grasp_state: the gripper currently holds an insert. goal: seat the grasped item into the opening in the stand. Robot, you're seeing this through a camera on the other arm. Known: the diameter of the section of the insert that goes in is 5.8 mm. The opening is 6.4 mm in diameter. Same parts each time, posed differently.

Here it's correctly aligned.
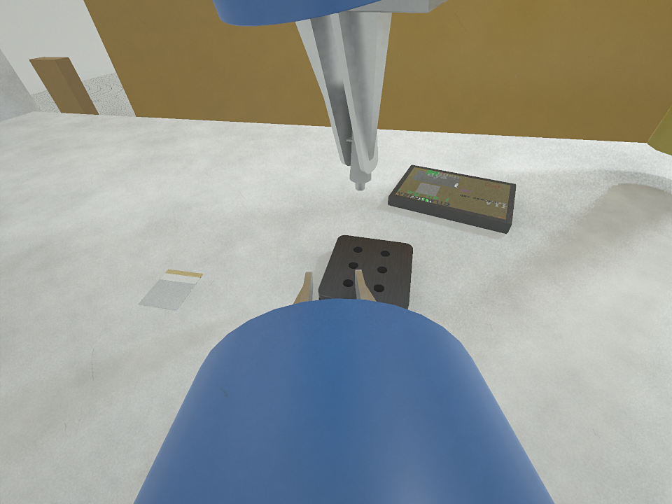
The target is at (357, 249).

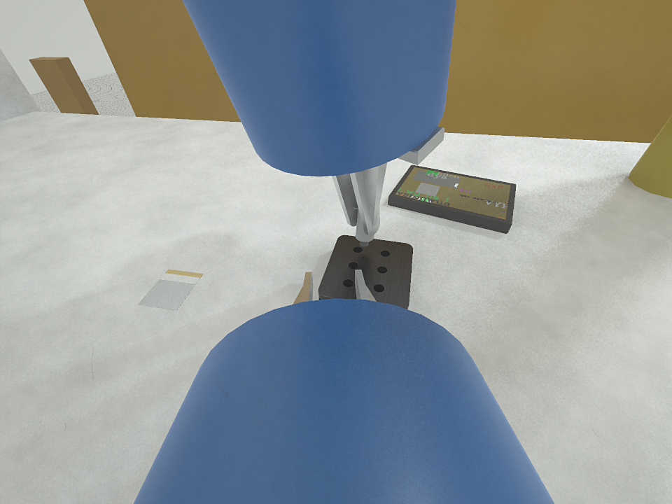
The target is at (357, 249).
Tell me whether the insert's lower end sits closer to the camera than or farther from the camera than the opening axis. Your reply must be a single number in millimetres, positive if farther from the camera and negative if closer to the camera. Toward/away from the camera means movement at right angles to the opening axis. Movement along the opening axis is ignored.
-1.6
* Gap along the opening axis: 6.2 mm

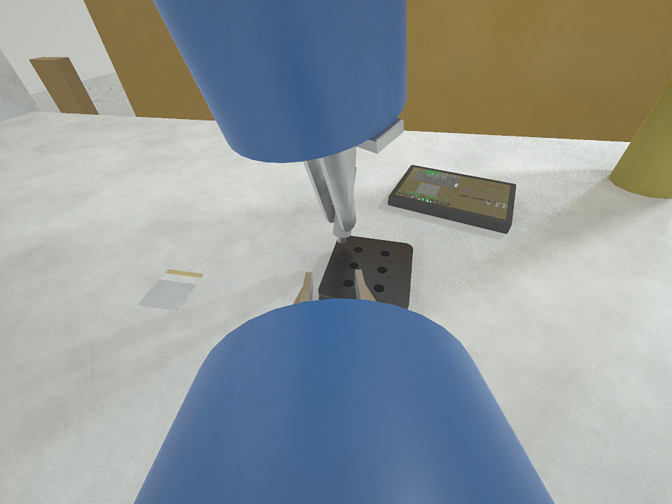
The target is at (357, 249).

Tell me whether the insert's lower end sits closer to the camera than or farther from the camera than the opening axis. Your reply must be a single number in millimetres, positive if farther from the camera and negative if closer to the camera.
2.0
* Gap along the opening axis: 5.7 mm

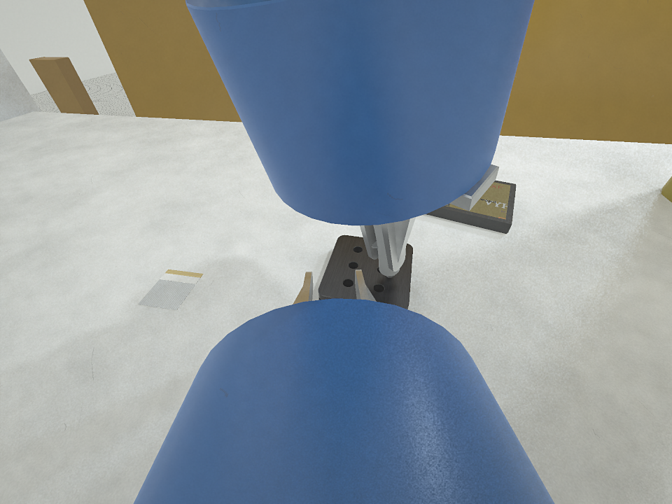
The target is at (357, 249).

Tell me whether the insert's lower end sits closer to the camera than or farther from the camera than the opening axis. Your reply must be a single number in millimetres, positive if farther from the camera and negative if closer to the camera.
-23.2
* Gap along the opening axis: 1.8 mm

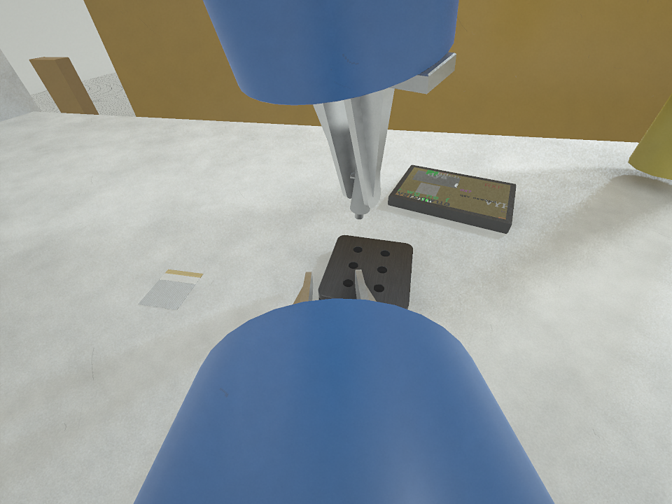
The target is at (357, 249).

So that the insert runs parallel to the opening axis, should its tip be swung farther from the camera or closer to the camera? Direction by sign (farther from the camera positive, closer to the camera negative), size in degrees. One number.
-4

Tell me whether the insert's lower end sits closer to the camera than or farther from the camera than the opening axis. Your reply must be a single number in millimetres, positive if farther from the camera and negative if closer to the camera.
-0.2
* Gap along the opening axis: 27.8 mm
